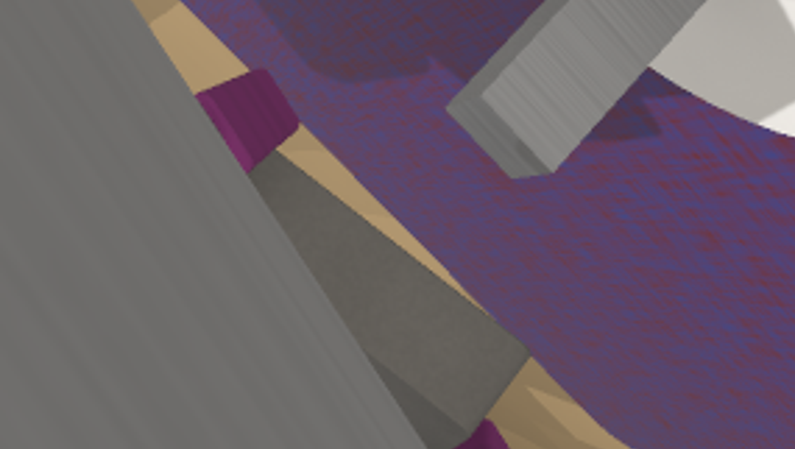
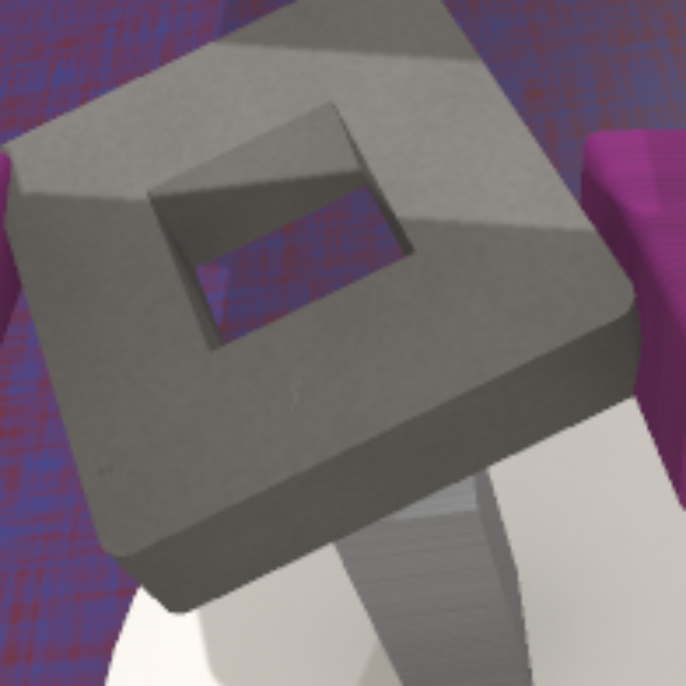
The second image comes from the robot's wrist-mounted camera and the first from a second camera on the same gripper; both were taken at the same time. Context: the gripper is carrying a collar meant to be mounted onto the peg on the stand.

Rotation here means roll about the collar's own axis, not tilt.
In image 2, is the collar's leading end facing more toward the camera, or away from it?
Away
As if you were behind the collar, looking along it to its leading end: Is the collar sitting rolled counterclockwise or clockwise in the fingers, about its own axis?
Counterclockwise
